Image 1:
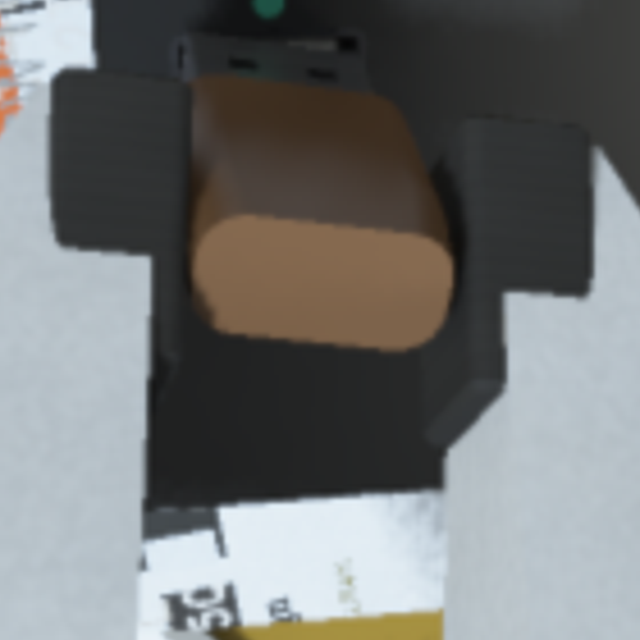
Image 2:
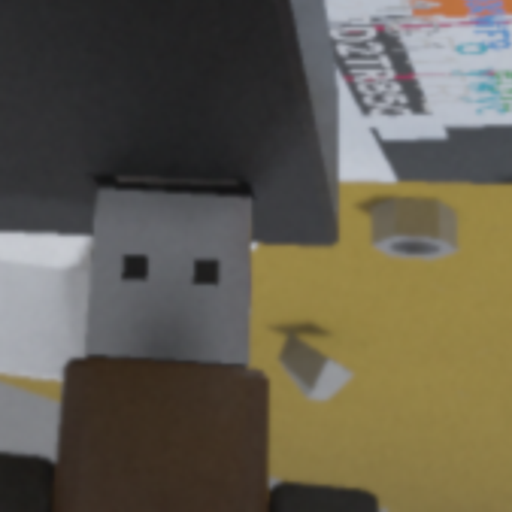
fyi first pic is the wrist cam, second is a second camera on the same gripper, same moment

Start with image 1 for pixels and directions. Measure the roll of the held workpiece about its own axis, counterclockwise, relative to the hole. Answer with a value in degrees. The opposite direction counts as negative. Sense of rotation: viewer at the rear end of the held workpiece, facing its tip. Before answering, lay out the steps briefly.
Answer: Across its tip, its midline runs from [182, 61] to [355, 83]
Matched to the hole, that would run from [181, 75] to [356, 69]
So it's rolled about 10° clockwise
=> -10
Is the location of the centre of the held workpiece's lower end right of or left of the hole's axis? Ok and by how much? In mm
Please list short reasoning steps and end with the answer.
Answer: Tip at [269, 72], hole at [268, 70]
Gap along the axis ≈ 0.6 mm
Pushed straight in, it lands at [268, 68]
Its miss has a component of 0.4 px right
Scale that way ≈ 14.56 px/mm
Offset = 0.4 / 14.56 = 0.0 mm
=> 0.0 mm
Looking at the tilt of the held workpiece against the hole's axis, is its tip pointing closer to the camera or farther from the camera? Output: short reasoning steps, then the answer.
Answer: If it were straight, the held workpiece would be seen about 27° from end-on
It's seen about 20° from end-on
Its rear end leans 27 - 20 = 7° closer to the camera, so its tip points farther from the camera
=> Farther
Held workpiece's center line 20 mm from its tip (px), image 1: [298, 186]
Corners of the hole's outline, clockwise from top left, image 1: [177, 42], [358, 35], [357, 97], [179, 105]
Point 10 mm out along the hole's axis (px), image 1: [283, 140]
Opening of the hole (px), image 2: [174, 187]
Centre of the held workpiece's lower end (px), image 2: [173, 195]
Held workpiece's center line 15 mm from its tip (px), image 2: [164, 410]
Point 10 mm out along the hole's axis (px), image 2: [164, 323]
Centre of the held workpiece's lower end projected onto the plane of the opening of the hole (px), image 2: [174, 188]
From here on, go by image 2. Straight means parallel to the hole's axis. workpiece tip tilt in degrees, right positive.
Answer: -2
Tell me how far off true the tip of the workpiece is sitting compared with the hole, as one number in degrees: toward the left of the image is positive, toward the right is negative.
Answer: 2°
